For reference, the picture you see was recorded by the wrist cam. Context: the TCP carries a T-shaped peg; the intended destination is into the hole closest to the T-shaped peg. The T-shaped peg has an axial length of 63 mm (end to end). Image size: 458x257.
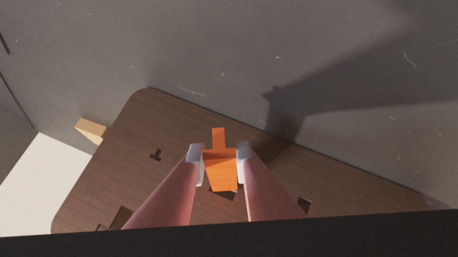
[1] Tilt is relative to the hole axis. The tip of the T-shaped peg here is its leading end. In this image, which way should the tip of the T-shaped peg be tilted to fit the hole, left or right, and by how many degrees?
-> Left, 2 degrees
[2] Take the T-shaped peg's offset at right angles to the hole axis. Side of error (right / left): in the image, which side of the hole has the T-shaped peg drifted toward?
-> Left
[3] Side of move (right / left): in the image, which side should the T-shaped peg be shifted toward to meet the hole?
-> Right
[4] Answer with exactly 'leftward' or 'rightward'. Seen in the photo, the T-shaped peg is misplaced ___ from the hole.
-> leftward
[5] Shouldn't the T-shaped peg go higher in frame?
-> No
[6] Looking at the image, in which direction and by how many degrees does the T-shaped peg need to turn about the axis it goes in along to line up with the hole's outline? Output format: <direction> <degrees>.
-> clockwise 27
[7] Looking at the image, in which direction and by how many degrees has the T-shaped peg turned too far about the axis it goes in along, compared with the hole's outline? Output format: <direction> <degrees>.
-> counterclockwise 27
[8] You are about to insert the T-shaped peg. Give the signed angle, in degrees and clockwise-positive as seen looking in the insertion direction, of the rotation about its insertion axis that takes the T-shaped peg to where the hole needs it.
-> +27°
